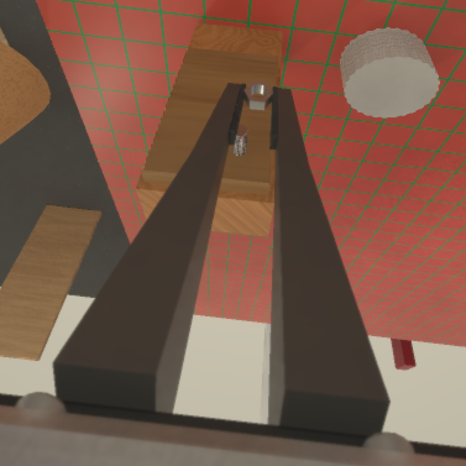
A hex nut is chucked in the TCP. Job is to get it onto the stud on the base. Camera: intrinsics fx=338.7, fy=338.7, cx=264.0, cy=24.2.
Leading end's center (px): (257, 100)
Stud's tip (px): (240, 130)
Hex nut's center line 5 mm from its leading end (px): (258, 91)
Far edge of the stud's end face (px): (241, 124)
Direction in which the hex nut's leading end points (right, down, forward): [-0.07, 0.78, 0.62]
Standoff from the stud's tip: 18 mm
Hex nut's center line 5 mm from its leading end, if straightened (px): (258, 91)
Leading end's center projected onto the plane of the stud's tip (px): (255, 127)
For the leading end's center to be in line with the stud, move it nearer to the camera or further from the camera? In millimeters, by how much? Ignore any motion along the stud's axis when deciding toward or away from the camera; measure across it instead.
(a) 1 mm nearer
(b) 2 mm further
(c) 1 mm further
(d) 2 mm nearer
d
